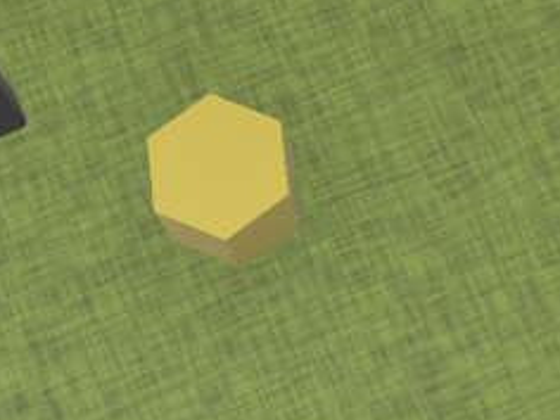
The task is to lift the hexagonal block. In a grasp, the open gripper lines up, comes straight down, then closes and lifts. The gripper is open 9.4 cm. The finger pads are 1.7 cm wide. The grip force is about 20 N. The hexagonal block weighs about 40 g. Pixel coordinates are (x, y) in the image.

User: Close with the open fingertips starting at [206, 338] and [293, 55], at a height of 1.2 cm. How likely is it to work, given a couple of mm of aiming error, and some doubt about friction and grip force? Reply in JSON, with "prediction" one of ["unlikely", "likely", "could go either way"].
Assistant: {"prediction": "likely"}
